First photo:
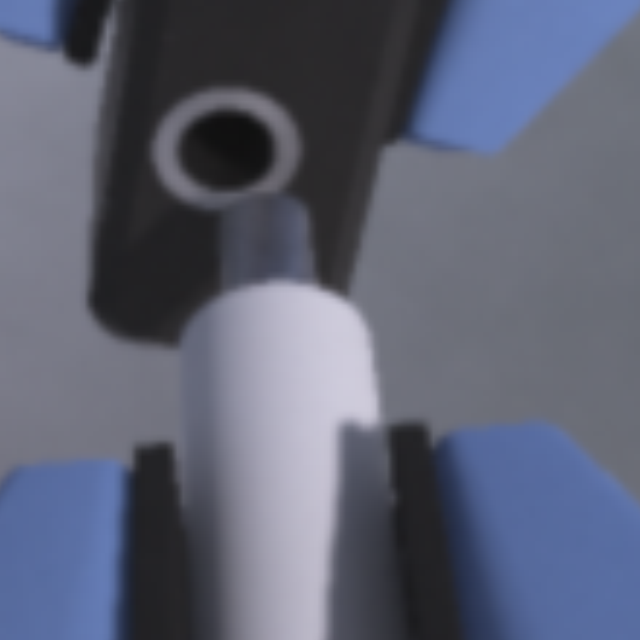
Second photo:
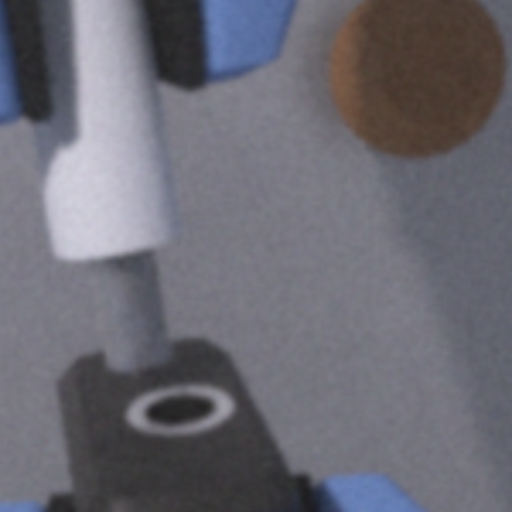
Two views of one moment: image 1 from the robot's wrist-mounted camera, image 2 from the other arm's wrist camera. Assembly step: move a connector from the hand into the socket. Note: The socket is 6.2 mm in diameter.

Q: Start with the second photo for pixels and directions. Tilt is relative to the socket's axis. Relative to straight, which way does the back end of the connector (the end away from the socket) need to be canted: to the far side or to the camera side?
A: Camera side
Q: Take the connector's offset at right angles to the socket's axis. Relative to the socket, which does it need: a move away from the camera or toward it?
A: toward
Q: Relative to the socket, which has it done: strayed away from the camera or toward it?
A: away
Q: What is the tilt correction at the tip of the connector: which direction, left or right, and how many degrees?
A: Left, 3°
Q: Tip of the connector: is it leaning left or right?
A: Right.
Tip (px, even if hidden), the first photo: x=263, y=215
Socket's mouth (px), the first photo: x=226, y=150
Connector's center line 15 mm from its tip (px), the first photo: x=278, y=405
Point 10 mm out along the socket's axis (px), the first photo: x=231, y=248
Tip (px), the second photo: x=142, y=370
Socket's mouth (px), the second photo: x=180, y=409
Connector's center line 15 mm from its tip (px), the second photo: x=110, y=194
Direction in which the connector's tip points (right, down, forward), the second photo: [0.18, 0.97, 0.17]
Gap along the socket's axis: 3 mm
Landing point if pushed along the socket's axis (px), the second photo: x=146, y=403
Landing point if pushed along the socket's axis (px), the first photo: x=261, y=186
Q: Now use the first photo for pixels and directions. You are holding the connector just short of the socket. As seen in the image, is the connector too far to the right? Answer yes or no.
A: Yes
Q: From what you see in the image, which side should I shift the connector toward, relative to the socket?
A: The left
